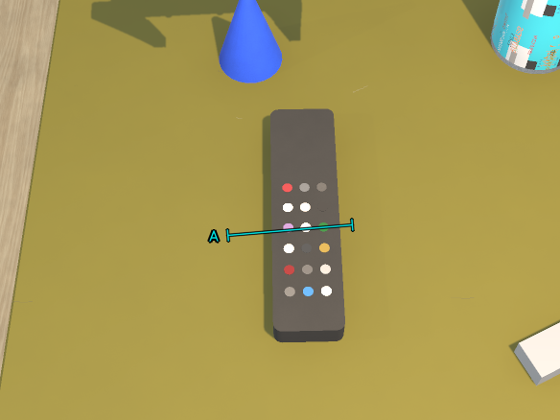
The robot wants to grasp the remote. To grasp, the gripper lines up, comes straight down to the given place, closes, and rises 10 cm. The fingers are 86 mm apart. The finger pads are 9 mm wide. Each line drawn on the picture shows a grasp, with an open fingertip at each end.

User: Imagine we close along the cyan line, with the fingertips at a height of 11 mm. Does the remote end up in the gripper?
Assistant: Yes
